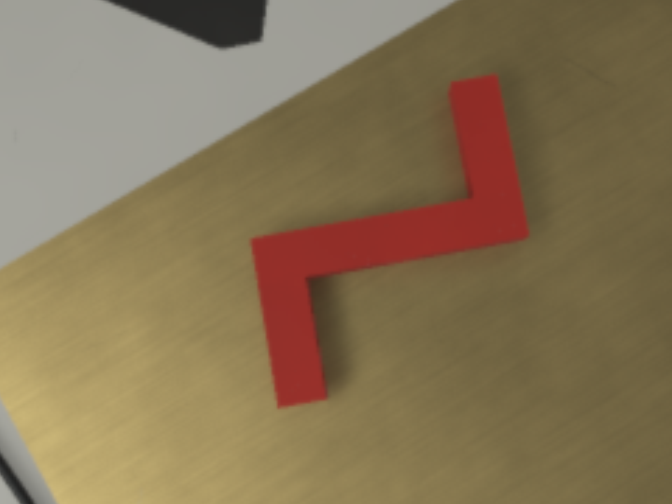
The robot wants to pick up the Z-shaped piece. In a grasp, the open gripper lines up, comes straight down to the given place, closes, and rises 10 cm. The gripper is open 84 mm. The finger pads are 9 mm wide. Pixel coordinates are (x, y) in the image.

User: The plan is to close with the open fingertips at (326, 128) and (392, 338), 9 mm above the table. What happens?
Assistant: It's held firmly, and lifts cleanly.
